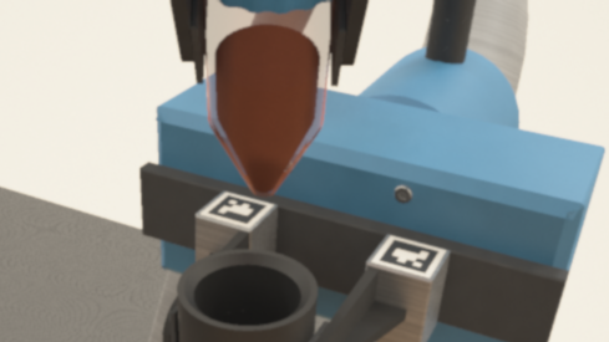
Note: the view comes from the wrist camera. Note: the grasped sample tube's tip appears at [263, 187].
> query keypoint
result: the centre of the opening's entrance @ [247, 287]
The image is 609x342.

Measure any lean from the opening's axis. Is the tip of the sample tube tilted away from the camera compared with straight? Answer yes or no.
yes

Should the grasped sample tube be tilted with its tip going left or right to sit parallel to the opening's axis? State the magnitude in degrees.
0°

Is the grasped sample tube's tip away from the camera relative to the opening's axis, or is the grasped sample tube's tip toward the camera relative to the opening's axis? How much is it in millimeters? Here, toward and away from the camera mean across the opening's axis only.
Away, 2 mm

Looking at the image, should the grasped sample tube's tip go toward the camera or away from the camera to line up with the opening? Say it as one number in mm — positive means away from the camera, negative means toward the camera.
-2

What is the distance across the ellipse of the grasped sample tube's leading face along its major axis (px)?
26 px

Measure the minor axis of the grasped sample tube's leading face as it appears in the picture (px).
19 px

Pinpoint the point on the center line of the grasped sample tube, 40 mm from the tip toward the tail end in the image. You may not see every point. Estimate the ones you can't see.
[268, 18]

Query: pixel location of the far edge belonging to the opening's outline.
[248, 257]

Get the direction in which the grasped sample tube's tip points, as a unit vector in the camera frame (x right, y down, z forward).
[-0.02, 0.59, 0.81]

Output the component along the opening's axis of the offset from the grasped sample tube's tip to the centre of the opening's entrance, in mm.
24 mm

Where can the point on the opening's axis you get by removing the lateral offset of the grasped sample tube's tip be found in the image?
[248, 192]

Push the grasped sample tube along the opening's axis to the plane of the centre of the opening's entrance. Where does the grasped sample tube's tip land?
[261, 281]
